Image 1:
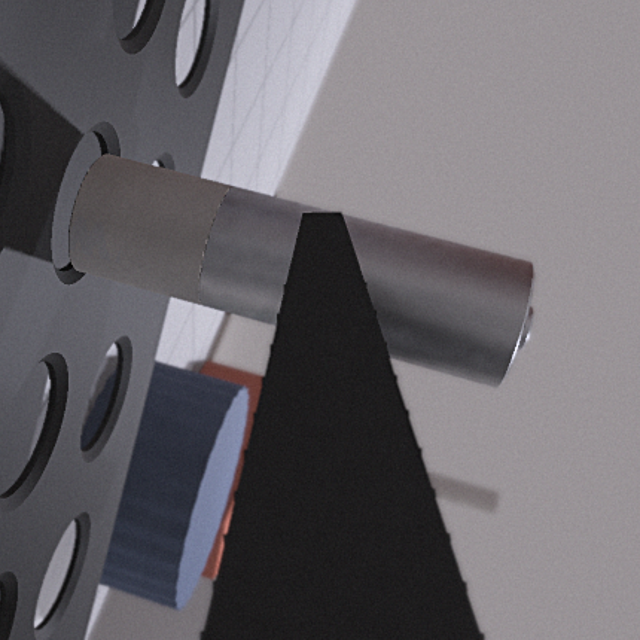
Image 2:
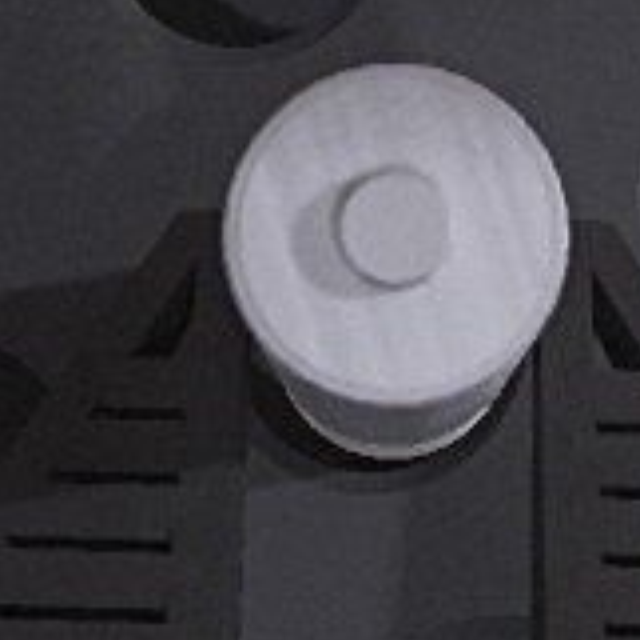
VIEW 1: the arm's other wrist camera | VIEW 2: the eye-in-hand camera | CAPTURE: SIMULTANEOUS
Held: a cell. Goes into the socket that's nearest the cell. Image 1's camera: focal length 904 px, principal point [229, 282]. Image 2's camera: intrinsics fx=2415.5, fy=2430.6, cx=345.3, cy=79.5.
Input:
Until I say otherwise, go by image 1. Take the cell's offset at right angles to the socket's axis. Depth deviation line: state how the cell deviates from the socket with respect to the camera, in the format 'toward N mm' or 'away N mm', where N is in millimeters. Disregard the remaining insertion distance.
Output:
away 1 mm
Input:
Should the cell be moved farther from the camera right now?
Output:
No
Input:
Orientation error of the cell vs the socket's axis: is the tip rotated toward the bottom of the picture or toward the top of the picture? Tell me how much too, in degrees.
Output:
0 deg
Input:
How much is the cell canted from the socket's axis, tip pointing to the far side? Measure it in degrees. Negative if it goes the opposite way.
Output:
0
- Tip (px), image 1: [92, 212]
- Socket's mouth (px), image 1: [88, 204]
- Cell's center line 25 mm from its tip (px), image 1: [295, 266]
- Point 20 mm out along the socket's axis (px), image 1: [251, 246]
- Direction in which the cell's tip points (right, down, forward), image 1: [-0.95, -0.26, 0.18]
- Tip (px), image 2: [392, 340]
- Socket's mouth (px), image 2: [368, 333]
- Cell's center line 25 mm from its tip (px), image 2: [393, 297]
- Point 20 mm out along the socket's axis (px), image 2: [365, 296]
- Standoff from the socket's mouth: 0 mm
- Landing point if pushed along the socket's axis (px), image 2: [392, 341]
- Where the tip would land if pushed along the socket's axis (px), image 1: [90, 212]
